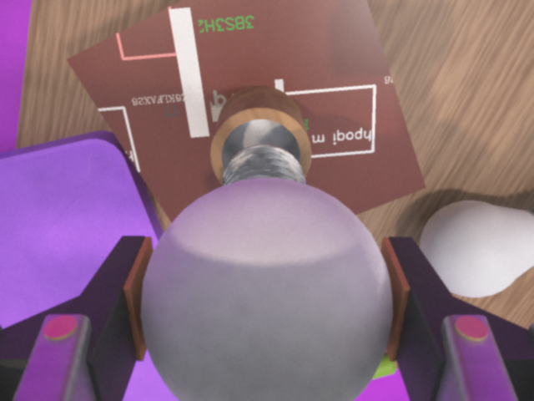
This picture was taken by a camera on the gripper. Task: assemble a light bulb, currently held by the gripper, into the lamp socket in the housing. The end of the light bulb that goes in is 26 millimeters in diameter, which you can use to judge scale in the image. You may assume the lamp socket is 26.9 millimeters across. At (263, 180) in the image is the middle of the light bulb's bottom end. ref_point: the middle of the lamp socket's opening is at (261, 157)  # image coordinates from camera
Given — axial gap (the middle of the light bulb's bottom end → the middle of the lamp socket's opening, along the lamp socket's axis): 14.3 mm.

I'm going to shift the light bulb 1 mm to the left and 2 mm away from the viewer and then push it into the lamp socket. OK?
No. That move goes the wrong way. Move the light bulb 1 mm to the left and 2 mm toward the viewer. Then guide it straight in.
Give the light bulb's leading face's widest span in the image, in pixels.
75 px
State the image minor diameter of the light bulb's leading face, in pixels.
67 px
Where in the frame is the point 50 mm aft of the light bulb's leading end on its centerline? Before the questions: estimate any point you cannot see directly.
(266, 280)
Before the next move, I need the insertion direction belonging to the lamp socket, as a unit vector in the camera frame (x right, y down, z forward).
[-0.03, -0.46, 0.89]
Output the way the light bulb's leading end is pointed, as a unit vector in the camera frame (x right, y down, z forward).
[-0.03, -0.46, 0.89]
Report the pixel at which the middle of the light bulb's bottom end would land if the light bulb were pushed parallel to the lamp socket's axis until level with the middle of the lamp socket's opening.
(263, 162)
